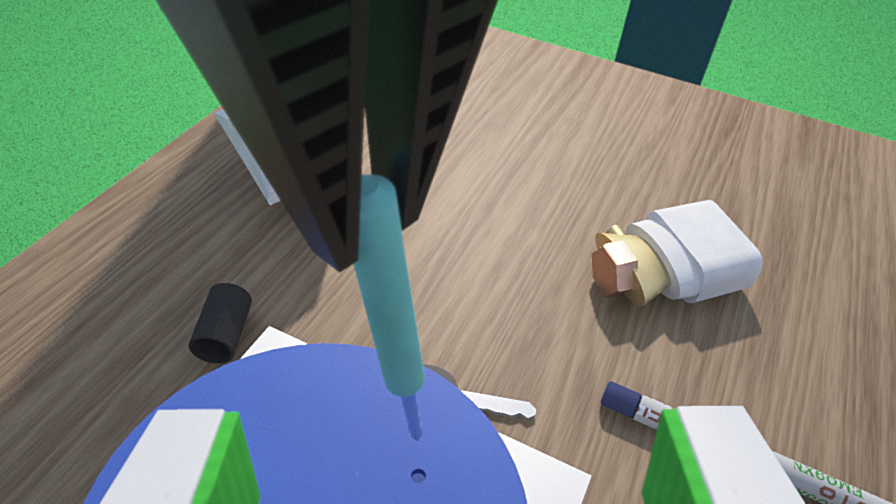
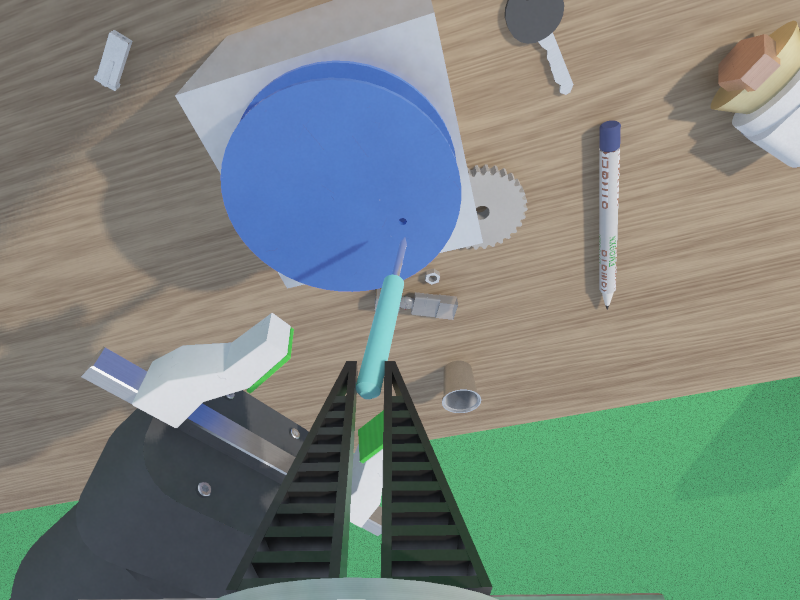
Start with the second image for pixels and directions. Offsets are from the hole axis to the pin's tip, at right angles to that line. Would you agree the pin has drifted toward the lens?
Yes
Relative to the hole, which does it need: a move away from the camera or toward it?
away
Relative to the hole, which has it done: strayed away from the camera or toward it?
toward
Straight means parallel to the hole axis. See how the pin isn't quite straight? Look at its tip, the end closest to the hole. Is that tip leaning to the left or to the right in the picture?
Right
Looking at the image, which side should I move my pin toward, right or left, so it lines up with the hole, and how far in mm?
Left, 0.6 mm
